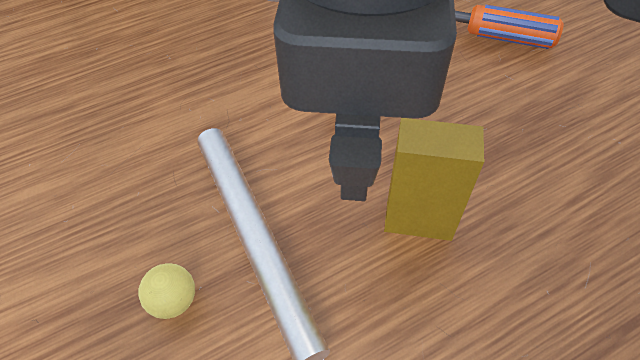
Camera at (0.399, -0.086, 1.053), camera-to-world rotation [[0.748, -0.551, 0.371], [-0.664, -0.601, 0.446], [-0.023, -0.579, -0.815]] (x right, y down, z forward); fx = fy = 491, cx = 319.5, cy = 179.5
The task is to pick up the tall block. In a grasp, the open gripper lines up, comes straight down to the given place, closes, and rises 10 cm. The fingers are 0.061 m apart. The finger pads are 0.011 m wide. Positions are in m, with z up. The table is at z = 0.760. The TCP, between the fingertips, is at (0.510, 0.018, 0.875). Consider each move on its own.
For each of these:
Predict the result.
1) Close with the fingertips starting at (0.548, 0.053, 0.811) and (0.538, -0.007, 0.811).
It slips out as the fingers close.
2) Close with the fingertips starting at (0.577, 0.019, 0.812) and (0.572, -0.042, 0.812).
It slips out as the fingers close.
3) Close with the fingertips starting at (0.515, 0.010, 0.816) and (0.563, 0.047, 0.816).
The fingers miss it, and close on air.
